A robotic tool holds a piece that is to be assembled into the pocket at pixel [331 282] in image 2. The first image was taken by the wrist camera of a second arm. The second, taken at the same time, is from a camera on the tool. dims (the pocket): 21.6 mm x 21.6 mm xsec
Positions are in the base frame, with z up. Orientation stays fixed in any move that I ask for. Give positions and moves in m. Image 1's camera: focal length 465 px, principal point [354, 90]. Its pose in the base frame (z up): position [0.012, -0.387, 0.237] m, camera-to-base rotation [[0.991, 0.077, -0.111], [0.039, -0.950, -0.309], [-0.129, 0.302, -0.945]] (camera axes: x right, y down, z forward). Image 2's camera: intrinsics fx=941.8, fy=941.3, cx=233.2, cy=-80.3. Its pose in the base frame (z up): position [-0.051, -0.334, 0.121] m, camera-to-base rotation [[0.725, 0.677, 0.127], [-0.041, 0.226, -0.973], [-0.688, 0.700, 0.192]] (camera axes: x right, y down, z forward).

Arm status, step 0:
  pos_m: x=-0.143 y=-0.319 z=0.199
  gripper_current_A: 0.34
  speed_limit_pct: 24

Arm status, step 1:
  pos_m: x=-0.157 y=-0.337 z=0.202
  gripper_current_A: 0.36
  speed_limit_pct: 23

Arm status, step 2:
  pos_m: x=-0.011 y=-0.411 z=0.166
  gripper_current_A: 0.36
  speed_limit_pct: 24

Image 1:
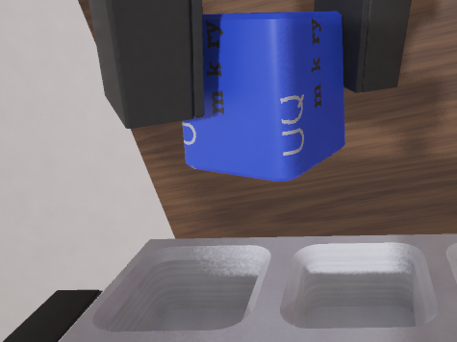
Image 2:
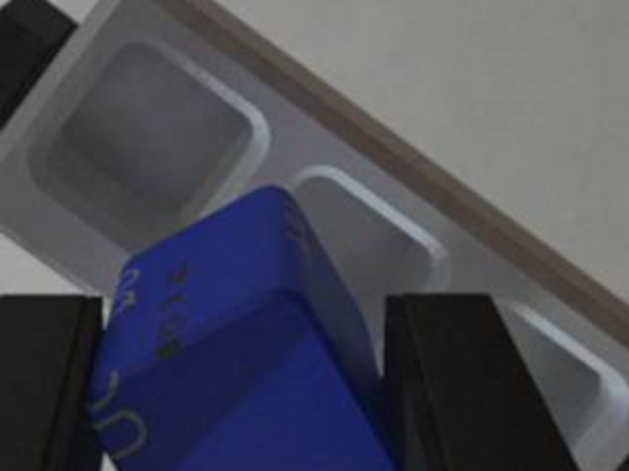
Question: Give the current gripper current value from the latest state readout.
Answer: 0.36 A
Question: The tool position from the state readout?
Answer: x=-0.011 y=-0.411 z=0.166
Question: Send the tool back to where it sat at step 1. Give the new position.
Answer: x=-0.157 y=-0.337 z=0.202
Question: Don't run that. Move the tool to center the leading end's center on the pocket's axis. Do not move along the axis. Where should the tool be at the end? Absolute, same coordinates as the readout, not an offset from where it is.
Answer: x=0.004 y=-0.410 z=0.164
